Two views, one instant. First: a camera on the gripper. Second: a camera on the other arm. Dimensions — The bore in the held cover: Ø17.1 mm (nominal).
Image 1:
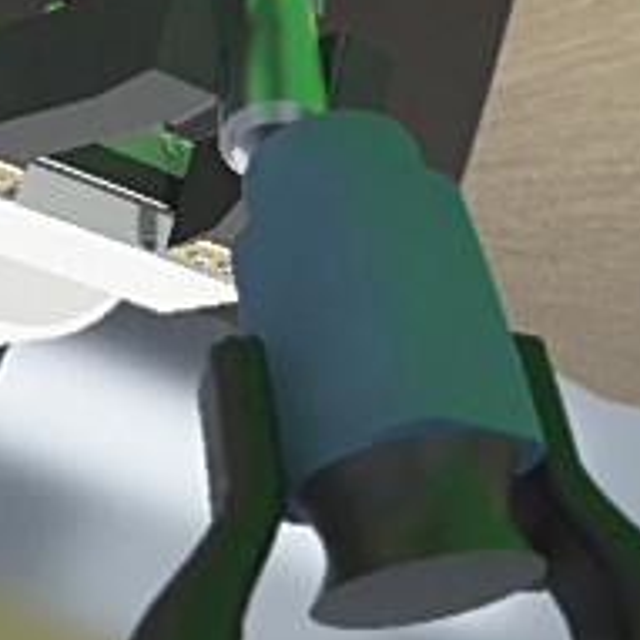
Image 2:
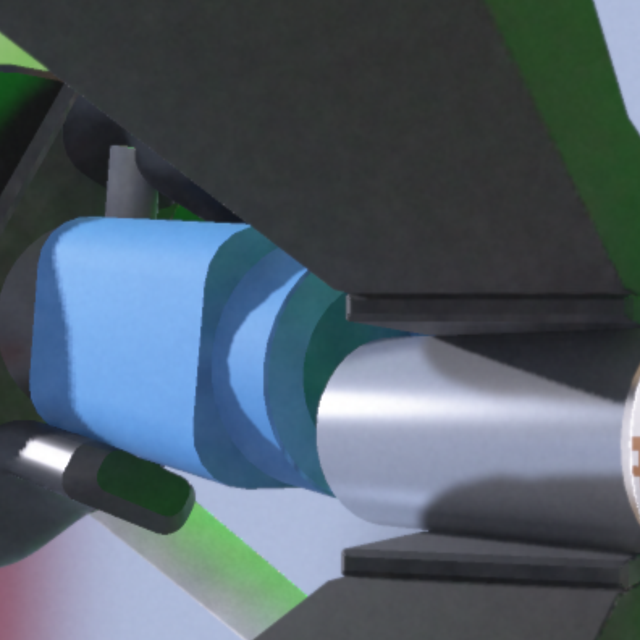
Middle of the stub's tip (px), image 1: (276, 153)
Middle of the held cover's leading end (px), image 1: (330, 174)
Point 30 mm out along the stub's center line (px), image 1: (285, 335)
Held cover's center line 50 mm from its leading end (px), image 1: (417, 531)
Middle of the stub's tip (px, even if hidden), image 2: (379, 430)
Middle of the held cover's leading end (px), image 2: (386, 372)
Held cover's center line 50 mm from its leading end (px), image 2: (134, 327)
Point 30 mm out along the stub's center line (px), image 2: (184, 424)
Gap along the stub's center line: 5.2 mm
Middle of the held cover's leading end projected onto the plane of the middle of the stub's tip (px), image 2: (425, 371)
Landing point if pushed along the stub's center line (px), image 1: (327, 147)
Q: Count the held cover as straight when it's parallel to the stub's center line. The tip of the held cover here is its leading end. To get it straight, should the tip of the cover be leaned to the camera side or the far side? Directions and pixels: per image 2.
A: Lean it 4° to the far side.
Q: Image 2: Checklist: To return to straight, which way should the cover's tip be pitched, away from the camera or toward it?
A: The tip should be pitched 4° away from the camera.
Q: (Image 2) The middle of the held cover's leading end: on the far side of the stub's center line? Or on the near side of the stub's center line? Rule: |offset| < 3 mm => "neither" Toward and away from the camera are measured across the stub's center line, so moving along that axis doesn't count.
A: Far side
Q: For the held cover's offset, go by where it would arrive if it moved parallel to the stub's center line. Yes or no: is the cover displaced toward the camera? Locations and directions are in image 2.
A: No
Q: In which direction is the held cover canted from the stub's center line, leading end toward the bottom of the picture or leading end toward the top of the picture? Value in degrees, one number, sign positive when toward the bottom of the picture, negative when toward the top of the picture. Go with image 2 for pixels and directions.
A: 6
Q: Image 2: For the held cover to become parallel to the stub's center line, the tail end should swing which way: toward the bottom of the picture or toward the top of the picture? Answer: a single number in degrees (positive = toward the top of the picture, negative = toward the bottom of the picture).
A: -6
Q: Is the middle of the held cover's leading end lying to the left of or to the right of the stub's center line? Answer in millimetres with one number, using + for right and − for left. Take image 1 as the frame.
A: 7.2
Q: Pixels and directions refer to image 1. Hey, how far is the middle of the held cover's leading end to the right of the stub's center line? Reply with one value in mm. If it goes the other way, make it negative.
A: 7.2
